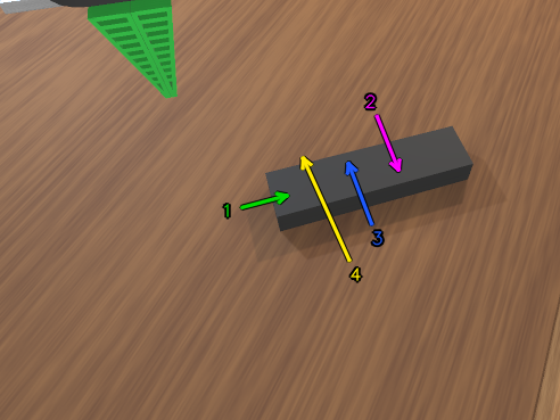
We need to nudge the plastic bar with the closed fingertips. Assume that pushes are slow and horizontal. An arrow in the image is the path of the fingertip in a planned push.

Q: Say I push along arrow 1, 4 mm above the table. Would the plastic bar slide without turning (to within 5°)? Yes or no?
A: Yes
